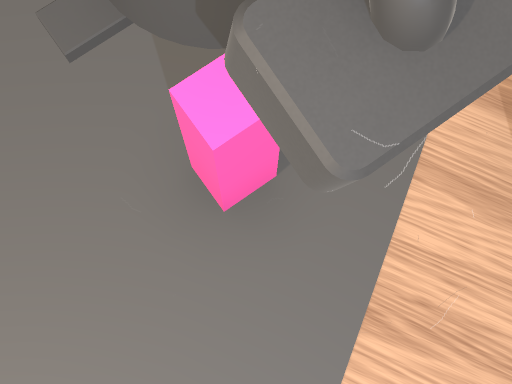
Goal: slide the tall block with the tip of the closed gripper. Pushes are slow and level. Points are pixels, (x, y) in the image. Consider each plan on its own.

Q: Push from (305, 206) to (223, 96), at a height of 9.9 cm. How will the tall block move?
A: It starts to tip over.

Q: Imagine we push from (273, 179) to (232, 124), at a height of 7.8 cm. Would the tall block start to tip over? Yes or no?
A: Yes
